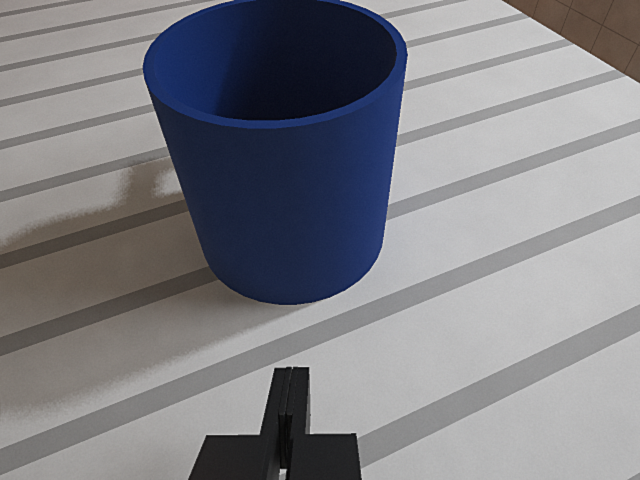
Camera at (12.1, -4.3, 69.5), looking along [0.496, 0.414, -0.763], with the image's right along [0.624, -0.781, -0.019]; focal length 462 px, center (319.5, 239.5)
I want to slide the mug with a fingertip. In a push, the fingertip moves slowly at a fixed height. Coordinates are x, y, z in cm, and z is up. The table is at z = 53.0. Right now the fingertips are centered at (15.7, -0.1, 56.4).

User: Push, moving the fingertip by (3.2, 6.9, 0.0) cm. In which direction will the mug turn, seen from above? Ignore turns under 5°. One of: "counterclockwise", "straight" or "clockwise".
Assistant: clockwise

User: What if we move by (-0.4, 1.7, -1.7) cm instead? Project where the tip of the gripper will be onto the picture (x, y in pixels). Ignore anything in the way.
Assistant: (249, 388)

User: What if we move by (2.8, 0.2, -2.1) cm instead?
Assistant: (343, 348)
